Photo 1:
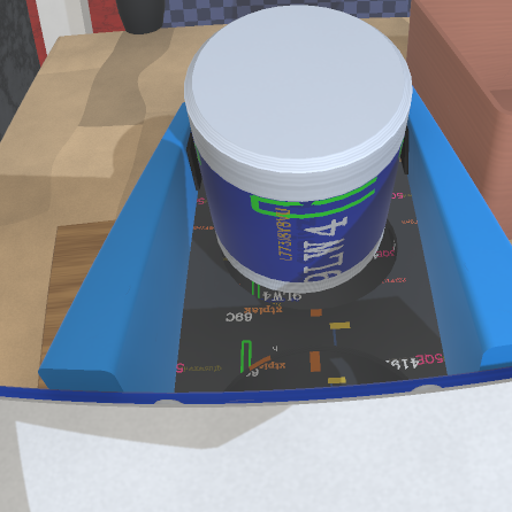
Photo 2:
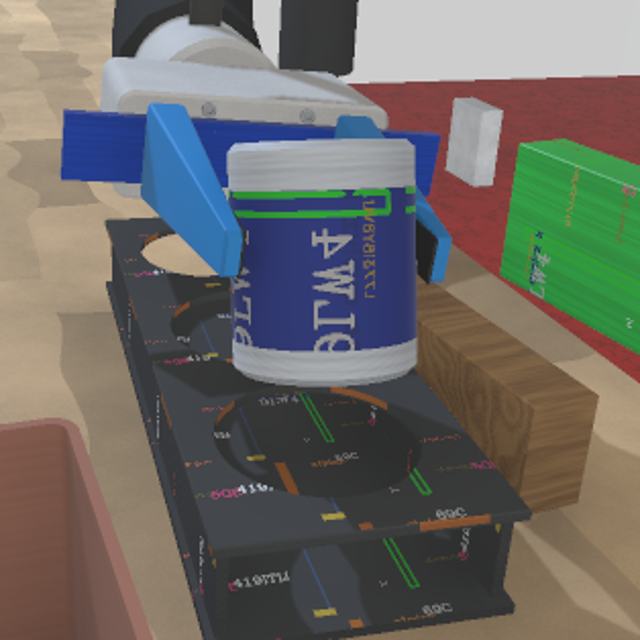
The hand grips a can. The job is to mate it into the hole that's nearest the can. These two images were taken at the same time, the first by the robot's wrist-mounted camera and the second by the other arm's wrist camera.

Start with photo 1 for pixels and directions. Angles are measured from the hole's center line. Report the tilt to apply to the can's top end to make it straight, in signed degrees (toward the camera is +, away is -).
-17°

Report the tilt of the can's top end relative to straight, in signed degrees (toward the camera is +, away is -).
+17°

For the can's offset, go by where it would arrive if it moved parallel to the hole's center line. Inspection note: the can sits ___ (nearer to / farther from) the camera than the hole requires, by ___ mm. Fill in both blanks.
Nearer to, 7.1 mm

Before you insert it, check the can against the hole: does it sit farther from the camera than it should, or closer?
Closer

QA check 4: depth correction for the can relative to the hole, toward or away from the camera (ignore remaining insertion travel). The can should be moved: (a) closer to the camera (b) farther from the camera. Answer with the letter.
b

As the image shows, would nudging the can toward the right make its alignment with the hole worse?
No

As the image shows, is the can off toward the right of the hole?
No
